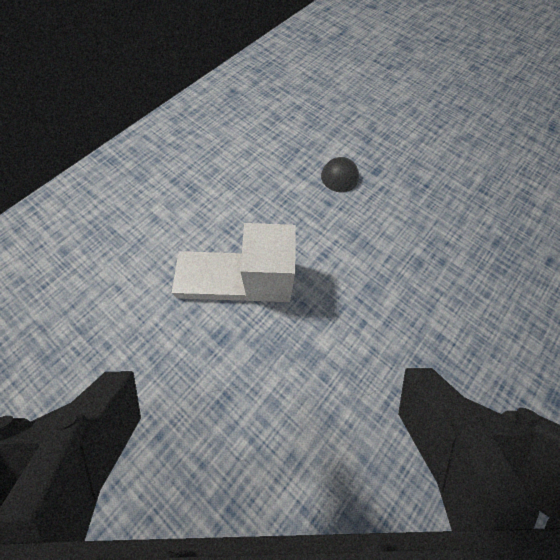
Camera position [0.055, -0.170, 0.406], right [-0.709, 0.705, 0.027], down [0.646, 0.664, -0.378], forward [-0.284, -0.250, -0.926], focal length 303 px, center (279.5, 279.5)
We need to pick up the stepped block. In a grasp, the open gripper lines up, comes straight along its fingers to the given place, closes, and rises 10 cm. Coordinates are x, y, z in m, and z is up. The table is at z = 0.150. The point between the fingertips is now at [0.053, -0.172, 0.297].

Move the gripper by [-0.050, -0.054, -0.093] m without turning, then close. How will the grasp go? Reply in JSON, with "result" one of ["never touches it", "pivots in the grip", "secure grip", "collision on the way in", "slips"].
{"result": "slips"}

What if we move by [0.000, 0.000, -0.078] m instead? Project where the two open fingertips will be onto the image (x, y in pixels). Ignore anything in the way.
[193, 399] and [348, 396]

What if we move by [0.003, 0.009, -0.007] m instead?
[155, 423] and [410, 419]

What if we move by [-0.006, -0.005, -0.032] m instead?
[172, 379] and [372, 377]

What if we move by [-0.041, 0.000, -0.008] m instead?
[233, 317] and [453, 316]

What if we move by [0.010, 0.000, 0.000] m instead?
[112, 418] and [384, 413]
